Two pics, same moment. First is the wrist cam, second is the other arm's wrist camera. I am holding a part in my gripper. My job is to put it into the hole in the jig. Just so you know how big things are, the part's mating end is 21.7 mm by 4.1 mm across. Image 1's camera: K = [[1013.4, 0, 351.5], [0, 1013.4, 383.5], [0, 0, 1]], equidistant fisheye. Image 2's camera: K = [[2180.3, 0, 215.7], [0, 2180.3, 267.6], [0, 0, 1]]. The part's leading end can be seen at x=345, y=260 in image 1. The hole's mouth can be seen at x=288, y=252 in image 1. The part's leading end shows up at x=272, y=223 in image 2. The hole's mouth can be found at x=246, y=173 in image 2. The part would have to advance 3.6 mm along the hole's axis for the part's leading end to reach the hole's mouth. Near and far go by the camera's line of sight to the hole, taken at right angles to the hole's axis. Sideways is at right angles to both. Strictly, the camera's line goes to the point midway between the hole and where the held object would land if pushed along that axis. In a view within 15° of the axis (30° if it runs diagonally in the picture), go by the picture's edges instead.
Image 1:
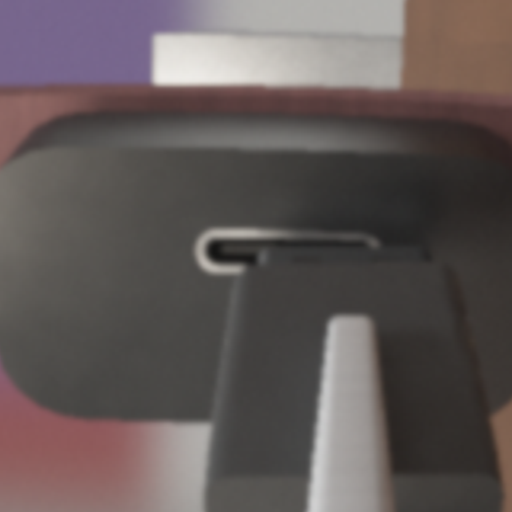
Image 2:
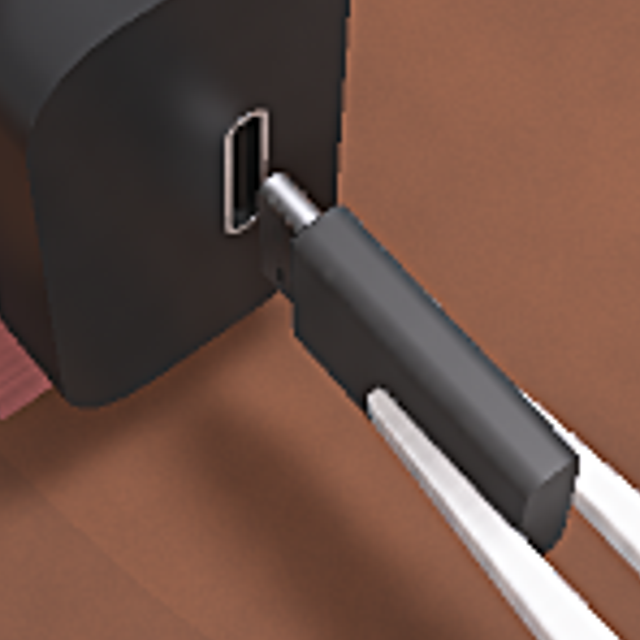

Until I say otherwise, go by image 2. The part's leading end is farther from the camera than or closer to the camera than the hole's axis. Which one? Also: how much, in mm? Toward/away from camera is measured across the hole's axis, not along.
farther, 7.1 mm
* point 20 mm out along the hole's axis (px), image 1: x=282, y=333
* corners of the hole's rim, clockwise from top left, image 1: x=203, y=235, x=374, y=240, x=372, y=270, x=204, y=266
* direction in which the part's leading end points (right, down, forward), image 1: [-0.02, -0.56, 0.83]
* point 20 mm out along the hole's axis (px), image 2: x=357, y=294
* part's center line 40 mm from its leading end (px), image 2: x=500, y=469
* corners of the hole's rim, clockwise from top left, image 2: x=230, y=130, x=261, y=110, x=260, y=213, x=231, y=232
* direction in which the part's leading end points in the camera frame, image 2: [-0.61, -0.68, 0.40]
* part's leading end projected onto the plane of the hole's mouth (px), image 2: x=253, y=202
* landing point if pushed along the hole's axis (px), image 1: x=345, y=247
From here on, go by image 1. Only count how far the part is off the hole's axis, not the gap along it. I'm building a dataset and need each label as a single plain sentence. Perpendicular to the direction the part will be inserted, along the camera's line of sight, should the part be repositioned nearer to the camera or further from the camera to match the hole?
It should be repositioned further from the camera.
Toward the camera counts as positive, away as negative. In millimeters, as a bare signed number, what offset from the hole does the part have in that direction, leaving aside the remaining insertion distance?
1.0
